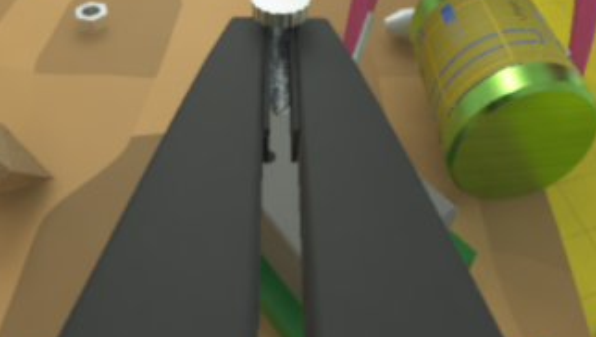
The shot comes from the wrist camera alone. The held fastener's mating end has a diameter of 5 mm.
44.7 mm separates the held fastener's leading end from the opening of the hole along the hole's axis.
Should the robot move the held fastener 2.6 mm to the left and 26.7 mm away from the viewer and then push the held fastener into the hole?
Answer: Yes. It's already straight, so go ahead.
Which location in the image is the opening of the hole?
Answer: (266, 156)
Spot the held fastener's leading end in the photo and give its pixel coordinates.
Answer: (277, 109)
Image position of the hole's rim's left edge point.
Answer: (257, 156)
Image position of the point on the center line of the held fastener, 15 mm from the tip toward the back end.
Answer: (279, 58)
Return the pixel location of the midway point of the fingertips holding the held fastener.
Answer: (279, 29)
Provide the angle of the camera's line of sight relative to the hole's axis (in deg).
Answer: 43
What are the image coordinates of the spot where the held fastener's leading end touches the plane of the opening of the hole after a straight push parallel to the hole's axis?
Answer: (273, 223)
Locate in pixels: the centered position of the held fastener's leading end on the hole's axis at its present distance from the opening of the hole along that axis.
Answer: (269, 43)
